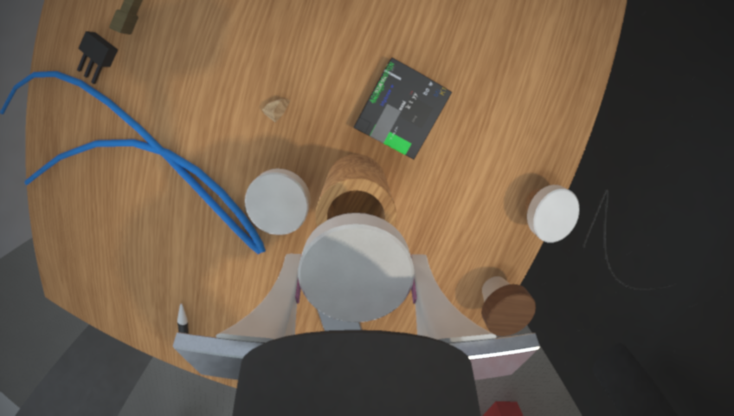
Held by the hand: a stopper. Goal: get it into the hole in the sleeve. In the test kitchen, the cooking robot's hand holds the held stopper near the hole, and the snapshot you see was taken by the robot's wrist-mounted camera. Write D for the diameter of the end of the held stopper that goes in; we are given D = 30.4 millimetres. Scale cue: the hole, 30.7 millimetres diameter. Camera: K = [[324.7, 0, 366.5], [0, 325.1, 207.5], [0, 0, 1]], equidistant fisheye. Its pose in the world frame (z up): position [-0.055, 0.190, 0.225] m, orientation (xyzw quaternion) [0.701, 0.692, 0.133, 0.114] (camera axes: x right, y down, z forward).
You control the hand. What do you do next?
It's lined up and straight, so guide it straight in.

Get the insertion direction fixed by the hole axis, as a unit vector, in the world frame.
[0.00, 0.00, -1.00]

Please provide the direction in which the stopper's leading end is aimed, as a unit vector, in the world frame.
[0.00, 0.00, -1.00]
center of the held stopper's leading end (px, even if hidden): (356, 239)
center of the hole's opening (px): (356, 218)
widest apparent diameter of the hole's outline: 58 px
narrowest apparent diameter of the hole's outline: 54 px
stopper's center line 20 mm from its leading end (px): (356, 261)
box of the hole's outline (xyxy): [327, 190, 384, 244]
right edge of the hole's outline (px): (385, 218)
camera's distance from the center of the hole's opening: 17.1 cm
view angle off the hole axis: 22°
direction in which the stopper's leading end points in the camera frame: [-0.03, -0.34, 0.94]
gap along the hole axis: 26.0 mm
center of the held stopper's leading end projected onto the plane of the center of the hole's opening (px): (356, 218)
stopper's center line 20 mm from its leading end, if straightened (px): (356, 261)
